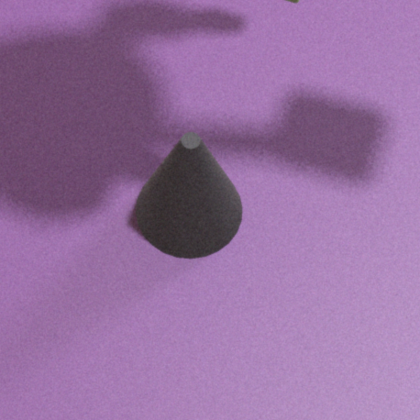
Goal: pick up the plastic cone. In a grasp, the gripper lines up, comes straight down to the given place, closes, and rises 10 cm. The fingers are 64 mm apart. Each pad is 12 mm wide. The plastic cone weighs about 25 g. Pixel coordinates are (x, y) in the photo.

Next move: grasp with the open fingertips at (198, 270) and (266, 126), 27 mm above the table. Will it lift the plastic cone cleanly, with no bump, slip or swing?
No
